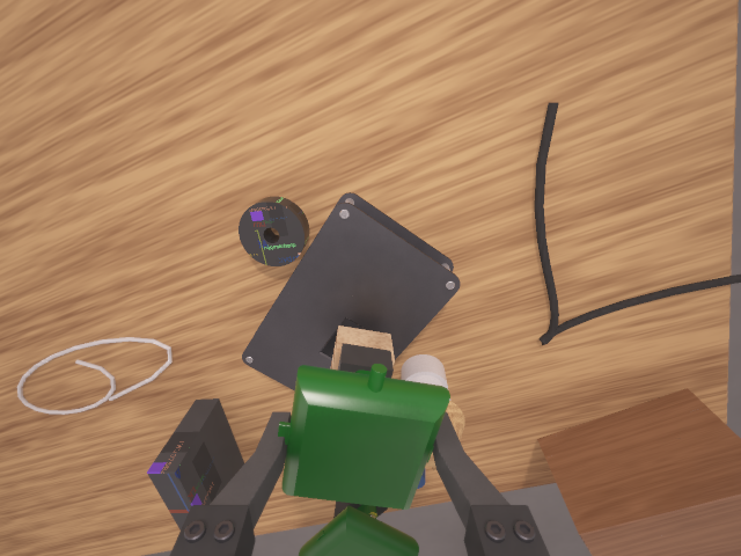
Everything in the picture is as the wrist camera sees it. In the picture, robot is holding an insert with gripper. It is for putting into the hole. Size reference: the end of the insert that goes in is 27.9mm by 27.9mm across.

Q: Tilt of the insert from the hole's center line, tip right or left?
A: left

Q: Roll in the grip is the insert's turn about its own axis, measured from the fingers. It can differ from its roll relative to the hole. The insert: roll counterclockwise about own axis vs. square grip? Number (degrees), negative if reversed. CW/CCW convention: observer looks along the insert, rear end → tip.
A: -11

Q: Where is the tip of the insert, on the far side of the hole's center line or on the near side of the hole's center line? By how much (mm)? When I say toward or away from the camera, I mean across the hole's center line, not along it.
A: near side, 6.1 mm

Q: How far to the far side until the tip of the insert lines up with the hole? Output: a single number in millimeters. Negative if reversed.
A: 6.1

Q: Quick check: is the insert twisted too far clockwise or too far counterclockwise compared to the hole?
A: counterclockwise

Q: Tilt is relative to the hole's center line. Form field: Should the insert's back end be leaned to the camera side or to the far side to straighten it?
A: The back end should be leaned 3° to the far side.

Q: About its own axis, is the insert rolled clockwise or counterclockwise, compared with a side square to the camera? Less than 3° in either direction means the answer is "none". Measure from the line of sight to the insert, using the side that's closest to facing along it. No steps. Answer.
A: clockwise

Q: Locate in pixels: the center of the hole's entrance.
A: (353,348)

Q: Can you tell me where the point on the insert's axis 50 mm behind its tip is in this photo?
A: (359,417)

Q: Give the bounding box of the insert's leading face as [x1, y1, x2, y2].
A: [332, 325, 389, 373]

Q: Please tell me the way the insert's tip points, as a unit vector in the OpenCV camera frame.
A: [0.00, -0.43, 0.90]

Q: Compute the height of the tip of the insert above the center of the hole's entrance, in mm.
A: 9.5 mm

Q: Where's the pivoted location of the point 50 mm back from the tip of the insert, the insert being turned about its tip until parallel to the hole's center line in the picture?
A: (350,420)

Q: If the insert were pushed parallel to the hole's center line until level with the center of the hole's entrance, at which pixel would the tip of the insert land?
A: (361,340)

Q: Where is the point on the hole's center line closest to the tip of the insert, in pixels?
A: (352,358)

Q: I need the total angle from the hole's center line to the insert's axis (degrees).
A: 5°
